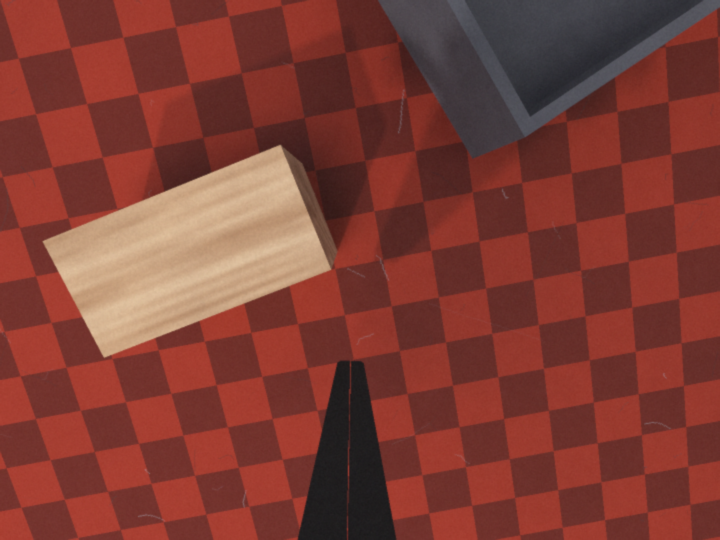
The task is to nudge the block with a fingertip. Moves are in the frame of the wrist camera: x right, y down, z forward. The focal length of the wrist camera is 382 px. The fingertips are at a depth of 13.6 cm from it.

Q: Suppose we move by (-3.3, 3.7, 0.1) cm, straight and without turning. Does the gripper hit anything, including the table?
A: No.

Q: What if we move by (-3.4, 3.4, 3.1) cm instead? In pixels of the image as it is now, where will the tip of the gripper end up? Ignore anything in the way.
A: (273, 425)

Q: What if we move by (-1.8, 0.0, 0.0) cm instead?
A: (300, 364)
